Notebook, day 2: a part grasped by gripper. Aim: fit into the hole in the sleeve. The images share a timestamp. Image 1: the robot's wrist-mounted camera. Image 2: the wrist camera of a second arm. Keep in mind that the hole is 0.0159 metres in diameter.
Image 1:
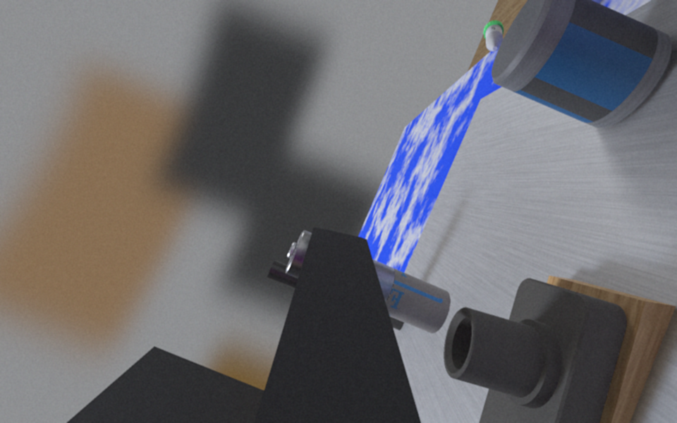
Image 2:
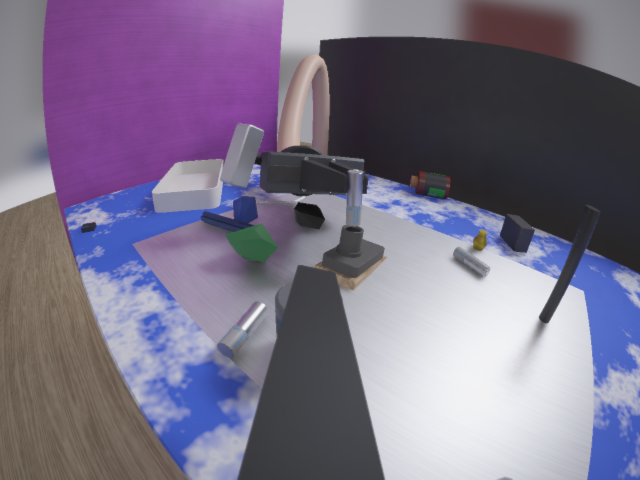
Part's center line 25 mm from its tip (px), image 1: [368, 282]
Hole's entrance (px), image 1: [457, 341]
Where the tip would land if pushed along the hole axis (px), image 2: [352, 230]
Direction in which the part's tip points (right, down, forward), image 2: [0.00, 0.90, 0.44]
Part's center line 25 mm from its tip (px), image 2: [354, 198]
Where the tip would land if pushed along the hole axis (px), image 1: [460, 318]
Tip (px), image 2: [353, 223]
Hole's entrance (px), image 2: [352, 228]
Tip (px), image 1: [439, 312]
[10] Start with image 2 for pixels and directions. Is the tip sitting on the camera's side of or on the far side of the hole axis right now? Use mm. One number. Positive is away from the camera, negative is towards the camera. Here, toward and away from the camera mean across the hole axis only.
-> -7.3
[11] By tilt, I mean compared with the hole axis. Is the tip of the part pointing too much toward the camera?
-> No
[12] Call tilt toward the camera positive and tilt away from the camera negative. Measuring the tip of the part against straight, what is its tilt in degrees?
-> -4°
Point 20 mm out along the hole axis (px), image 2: [356, 208]
